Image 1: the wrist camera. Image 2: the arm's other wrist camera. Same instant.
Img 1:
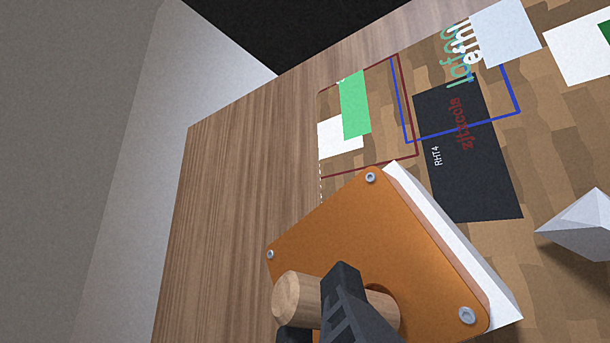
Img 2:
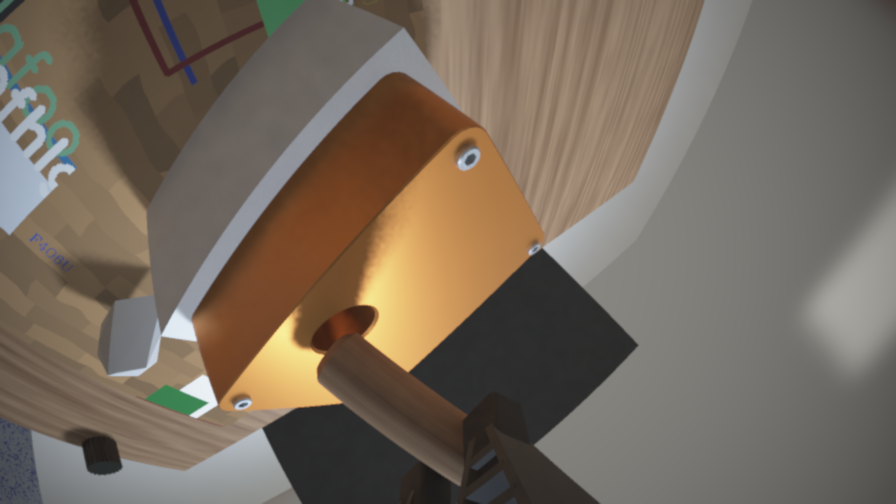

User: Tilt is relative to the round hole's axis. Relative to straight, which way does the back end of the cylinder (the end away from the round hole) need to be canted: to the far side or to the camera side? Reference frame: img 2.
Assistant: Camera side
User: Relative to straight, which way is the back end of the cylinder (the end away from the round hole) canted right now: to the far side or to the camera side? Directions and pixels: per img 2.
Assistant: Far side
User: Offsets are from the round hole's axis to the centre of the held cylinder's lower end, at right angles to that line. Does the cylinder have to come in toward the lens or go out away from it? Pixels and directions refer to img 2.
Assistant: out
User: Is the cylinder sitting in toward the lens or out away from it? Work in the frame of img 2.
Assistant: in
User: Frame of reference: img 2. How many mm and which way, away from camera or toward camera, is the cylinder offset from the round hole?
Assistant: 1.0 mm toward the camera.
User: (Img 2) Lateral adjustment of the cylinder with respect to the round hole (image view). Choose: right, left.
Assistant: Right
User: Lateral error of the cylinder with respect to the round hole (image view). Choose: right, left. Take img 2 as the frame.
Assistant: Left
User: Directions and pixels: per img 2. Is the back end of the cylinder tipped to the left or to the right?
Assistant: right
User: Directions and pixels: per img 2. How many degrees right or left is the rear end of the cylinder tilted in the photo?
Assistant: 20° right.
